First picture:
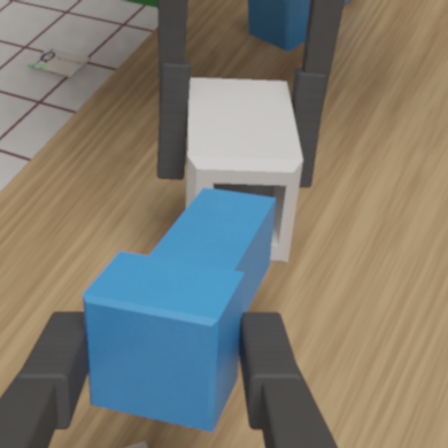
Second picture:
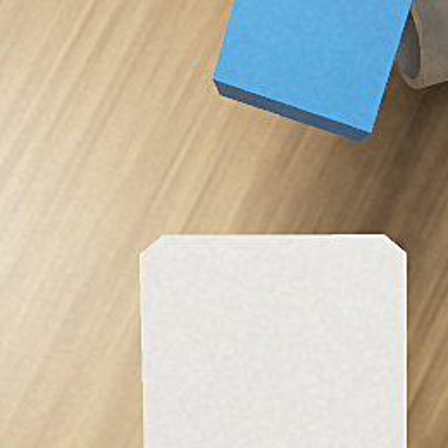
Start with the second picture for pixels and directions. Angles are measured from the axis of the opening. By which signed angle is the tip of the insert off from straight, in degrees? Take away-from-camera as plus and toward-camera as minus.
+8°
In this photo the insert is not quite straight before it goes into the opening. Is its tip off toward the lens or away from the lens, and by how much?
Away from the lens, 8°
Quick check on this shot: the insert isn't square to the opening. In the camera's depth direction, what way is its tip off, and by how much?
Away from the camera, 8°
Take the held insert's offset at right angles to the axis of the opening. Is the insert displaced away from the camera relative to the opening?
No
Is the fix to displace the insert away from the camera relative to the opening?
Yes
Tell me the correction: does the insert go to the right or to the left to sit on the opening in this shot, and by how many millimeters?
To the left, 3.7 millimeters
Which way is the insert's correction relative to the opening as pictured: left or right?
Left
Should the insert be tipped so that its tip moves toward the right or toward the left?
Its tip should move toward the right.
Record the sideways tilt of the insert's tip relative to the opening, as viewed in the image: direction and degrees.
Left, 18°
